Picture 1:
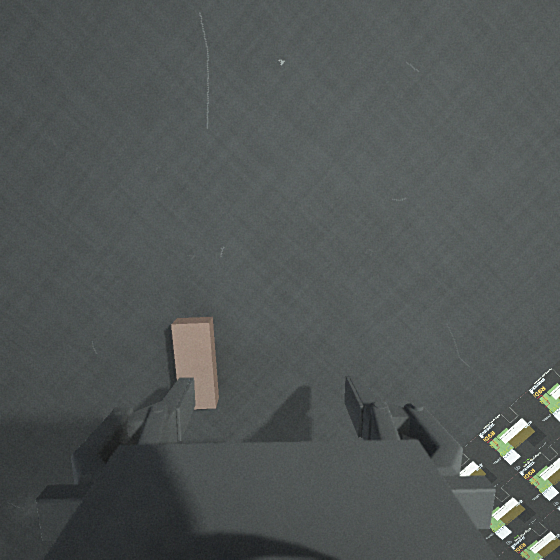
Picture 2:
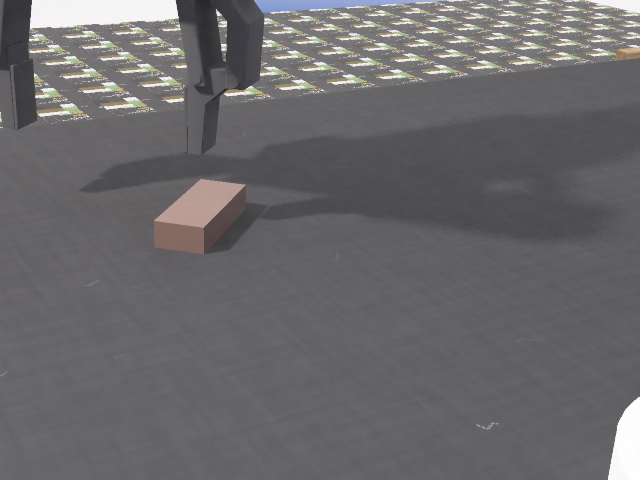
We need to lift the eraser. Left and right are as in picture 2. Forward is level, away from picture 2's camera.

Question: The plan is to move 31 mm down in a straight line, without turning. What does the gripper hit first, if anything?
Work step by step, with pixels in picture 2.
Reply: Path of the gripper's tip: [108, 136] to [111, 206]
Height above the table: 33 mm to 2 mm
After 22 mm, a finger hits the eraser at [199, 193].
Answer: The eraser
